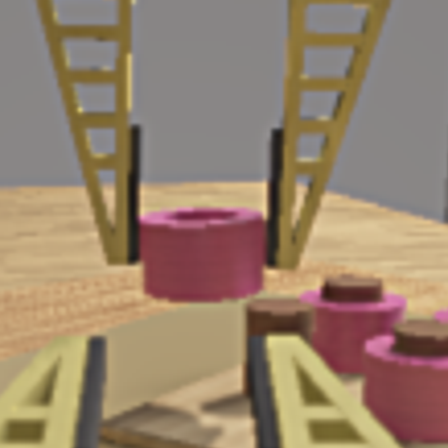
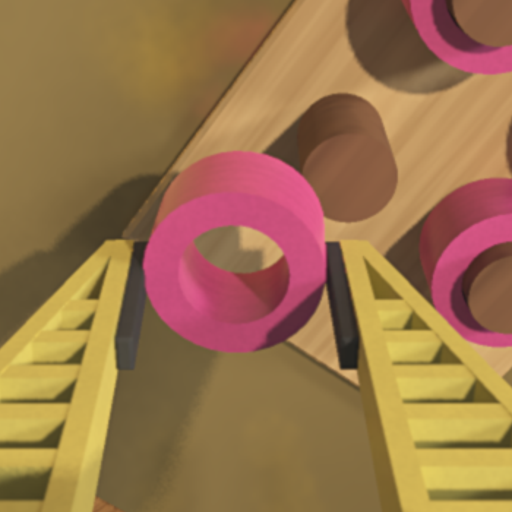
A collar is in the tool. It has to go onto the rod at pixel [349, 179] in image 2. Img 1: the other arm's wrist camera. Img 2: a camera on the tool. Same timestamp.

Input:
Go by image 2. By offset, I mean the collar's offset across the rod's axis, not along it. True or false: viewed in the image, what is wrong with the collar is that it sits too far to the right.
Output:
False
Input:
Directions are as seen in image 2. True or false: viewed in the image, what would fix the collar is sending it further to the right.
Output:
True
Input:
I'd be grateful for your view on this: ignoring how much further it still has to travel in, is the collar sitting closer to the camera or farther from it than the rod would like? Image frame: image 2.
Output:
farther
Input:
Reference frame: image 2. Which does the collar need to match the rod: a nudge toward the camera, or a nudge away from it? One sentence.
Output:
It needs a nudge toward the camera.
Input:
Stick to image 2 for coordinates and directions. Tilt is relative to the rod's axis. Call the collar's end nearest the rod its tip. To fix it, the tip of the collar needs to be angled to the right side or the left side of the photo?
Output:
It needs to be angled to the left side.
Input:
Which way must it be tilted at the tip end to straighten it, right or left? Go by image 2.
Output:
left
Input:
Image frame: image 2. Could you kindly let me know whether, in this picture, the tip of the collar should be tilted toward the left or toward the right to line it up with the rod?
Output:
The tip should be tilted toward the left.
